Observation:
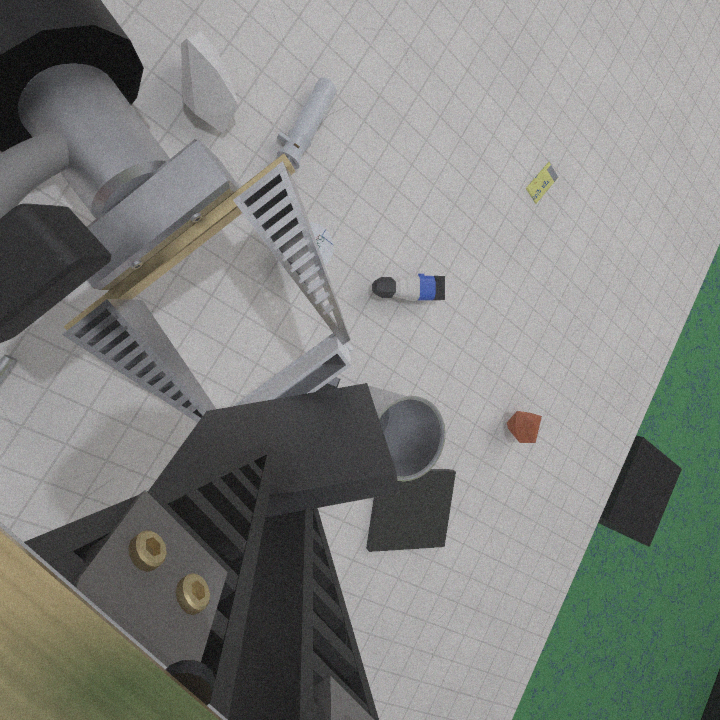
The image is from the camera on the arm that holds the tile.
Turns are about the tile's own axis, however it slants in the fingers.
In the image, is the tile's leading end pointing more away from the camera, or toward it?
away

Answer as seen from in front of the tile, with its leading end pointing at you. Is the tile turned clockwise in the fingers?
no
